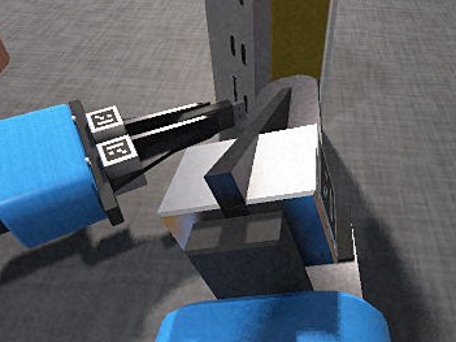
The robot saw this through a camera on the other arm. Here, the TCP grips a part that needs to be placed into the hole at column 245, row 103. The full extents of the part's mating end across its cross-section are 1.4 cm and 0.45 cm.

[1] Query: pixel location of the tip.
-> [244, 108]
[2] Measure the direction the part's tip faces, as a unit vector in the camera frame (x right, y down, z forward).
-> [0.83, -0.35, 0.43]
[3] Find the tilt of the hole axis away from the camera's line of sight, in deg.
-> 66
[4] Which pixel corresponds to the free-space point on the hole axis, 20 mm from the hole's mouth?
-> [220, 113]
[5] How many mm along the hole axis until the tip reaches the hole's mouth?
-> 11.2 mm
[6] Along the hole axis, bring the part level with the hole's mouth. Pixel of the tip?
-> [258, 102]
